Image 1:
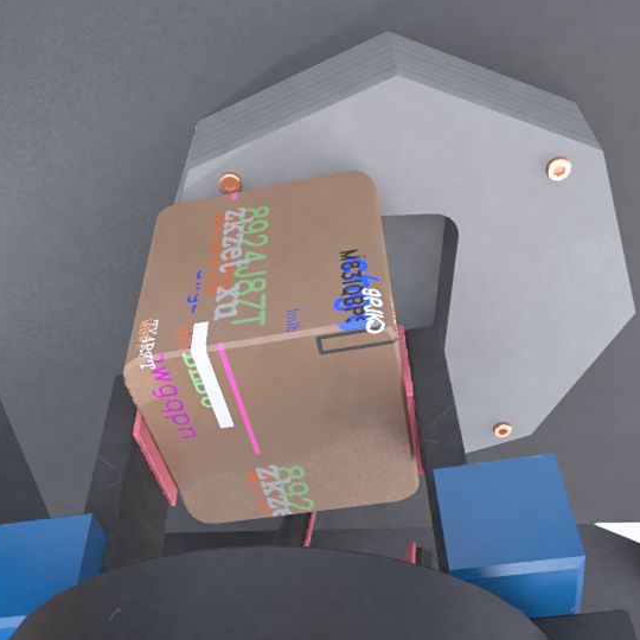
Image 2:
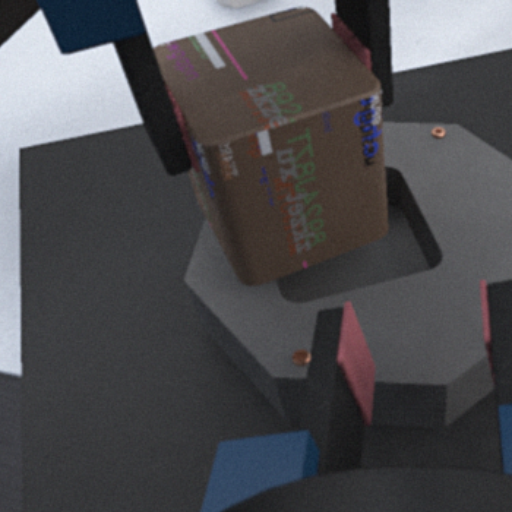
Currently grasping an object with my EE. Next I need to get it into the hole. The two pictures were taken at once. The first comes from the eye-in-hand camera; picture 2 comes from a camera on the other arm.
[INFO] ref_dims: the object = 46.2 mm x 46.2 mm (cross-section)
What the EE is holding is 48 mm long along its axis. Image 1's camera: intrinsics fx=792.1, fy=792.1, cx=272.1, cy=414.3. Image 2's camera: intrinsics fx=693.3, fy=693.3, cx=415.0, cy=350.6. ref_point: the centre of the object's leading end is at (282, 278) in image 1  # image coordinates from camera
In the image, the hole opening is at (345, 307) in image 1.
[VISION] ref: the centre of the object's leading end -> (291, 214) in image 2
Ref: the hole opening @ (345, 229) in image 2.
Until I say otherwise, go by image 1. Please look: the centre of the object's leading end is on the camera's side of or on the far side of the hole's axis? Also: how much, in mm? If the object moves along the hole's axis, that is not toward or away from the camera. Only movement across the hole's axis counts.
10.2 mm to the camera's side
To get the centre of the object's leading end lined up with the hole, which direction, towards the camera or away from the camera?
away
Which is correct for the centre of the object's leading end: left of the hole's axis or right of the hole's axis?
left
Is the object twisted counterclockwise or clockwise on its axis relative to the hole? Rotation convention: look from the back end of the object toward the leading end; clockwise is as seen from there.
counterclockwise
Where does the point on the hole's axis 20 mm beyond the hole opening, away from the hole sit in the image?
(350, 366)
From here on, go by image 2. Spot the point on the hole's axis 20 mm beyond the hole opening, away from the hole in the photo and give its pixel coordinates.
(339, 176)
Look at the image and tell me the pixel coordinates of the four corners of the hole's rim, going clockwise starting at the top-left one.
(250, 196), (396, 163), (448, 265), (284, 307)
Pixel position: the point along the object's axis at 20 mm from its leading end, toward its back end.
(280, 160)
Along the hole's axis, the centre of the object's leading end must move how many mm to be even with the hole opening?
1.6 mm
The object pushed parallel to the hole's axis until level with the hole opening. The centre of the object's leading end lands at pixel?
(291, 218)
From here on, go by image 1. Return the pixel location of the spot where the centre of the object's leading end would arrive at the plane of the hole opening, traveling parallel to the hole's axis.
(282, 274)
